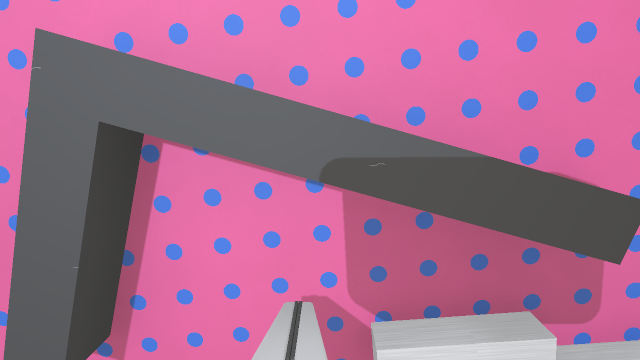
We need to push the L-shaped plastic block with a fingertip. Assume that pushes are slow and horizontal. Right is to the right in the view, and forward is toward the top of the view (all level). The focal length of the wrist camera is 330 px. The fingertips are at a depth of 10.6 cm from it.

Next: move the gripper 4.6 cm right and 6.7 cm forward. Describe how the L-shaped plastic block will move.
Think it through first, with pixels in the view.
The push goes from (298, 307) to (459, 92).
In the view, it goes mostly up.
The center of mass is at (247, 180).
The push's line passes right of the center of mass.
Pushing up, right of the center of mass, turns it counterclockwise.
Answer: It slides, and turns counterclockwise by about 20° (seen from above).
